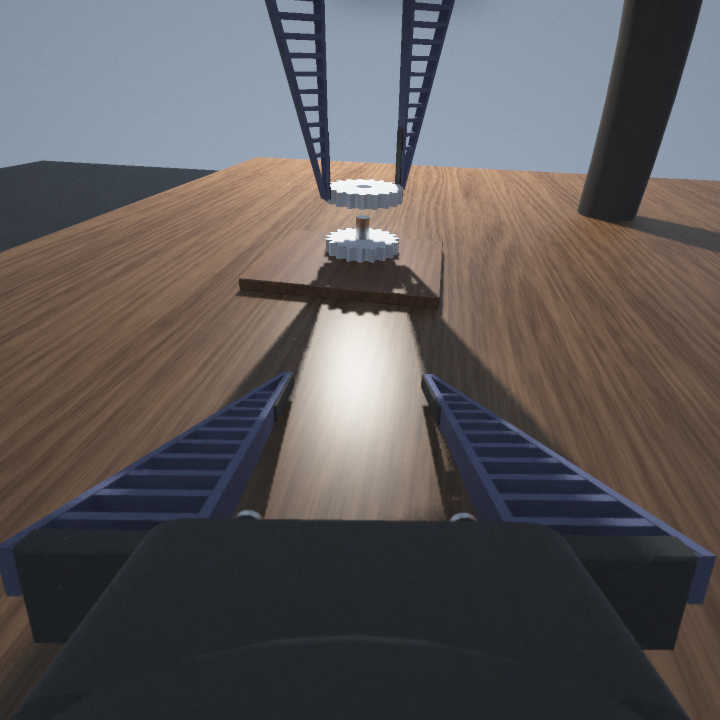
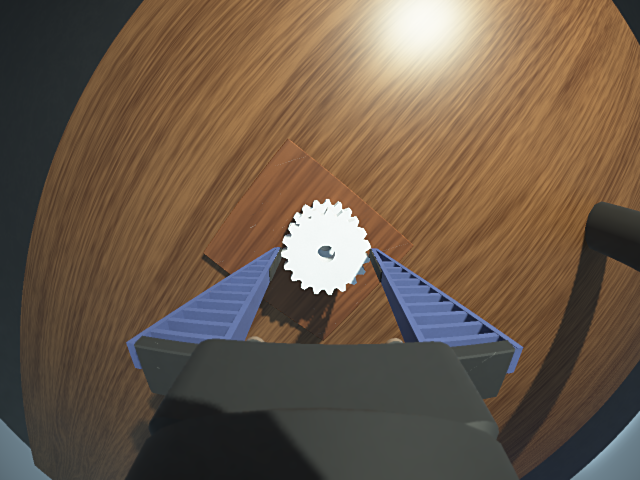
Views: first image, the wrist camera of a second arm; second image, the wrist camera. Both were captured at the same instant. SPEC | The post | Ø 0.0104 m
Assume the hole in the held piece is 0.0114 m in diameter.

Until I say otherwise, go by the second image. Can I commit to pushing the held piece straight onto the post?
Yes. It's lined up and straight, so push it straight on.
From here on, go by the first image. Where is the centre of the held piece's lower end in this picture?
[363, 200]
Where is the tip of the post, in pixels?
[362, 216]
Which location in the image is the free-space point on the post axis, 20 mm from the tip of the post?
[363, 188]
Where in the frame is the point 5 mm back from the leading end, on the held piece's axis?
[363, 193]
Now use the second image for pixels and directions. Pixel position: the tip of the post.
[325, 243]
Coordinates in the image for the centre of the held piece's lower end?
[325, 249]
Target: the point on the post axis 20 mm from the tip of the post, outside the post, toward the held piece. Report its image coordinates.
[326, 252]
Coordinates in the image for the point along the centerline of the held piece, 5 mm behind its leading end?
[325, 251]
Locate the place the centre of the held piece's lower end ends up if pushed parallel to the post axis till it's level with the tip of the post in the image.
[325, 244]
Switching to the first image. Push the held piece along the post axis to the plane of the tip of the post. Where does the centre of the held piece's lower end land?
[363, 217]
